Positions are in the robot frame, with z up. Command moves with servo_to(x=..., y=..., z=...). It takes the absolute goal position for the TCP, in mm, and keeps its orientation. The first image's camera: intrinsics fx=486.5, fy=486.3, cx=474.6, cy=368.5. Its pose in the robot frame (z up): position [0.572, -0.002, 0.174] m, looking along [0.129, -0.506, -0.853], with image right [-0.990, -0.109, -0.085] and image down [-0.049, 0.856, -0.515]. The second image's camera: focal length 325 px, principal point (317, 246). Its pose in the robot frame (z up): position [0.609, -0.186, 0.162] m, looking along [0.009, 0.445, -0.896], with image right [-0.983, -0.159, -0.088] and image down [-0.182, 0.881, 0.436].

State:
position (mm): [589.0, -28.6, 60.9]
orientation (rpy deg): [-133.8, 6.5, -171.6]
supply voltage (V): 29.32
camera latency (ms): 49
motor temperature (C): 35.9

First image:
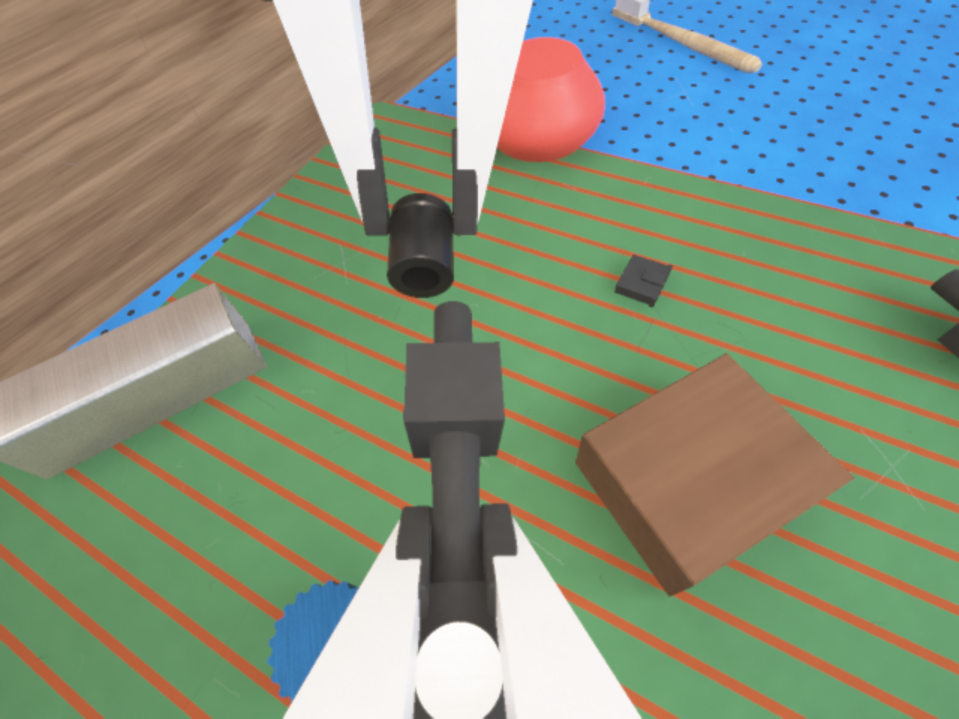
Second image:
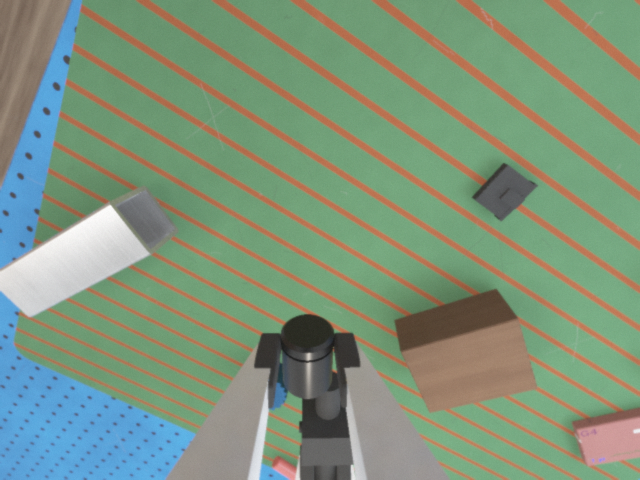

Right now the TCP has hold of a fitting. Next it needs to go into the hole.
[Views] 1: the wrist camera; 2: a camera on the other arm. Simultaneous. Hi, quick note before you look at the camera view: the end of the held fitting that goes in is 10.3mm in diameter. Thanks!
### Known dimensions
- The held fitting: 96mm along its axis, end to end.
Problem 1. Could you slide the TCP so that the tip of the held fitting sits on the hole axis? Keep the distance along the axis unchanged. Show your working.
Now at [589.0, -28.6, 60.9]
Move by [7.9, 1.4, 5.5]
x: 589.0 + 7.9 = 596.9
y: -28.6 + 1.4 = -27.2
z: 60.9 + 5.5 = 66.4
So: servo_to(x=596.9, y=-27.2, z=66.4)
